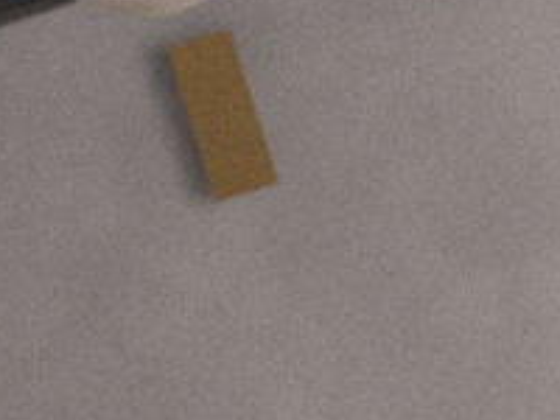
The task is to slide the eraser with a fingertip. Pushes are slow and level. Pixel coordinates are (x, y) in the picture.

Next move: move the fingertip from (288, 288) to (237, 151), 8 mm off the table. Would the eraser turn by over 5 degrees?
No.
